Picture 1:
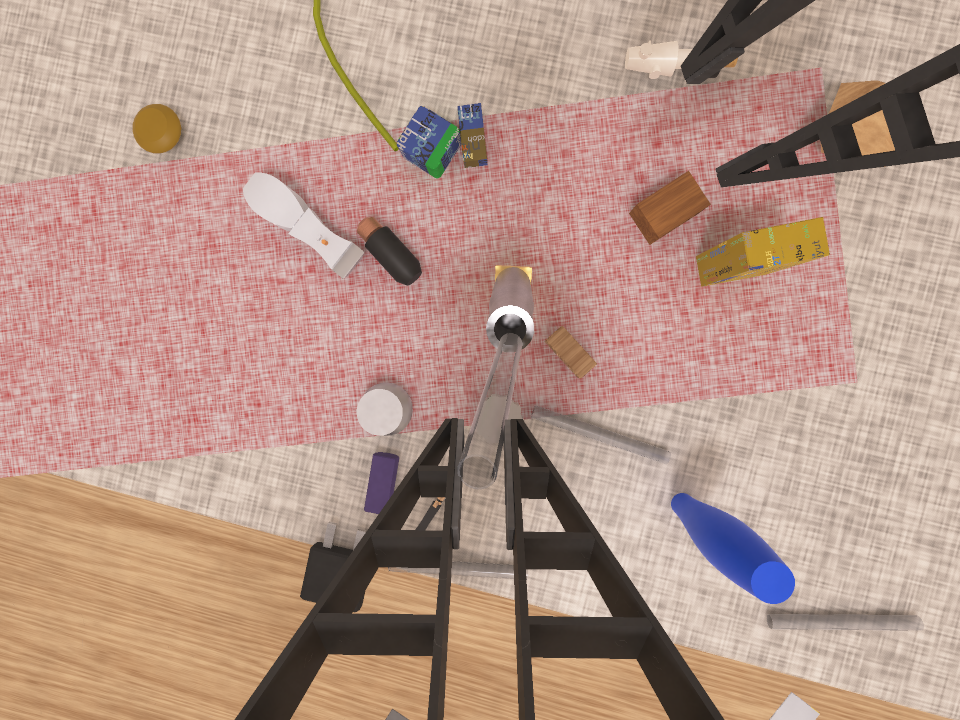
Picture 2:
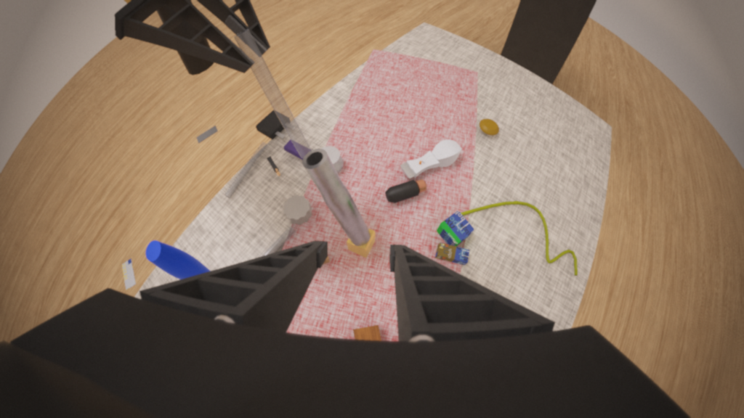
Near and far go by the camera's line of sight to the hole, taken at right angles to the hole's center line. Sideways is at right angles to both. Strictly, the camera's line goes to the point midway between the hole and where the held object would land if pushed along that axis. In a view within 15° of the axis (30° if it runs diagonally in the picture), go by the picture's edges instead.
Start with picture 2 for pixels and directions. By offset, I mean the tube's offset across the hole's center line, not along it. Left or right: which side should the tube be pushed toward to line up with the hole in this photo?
right
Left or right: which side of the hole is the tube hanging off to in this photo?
left
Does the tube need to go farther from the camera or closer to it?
Closer to the camera, by 4 mm.
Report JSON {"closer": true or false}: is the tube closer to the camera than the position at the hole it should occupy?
{"closer": false}
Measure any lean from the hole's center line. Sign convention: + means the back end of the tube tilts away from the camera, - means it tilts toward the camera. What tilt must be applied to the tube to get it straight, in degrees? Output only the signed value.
-5
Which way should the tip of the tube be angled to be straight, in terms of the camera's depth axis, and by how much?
Away from the camera, 5°
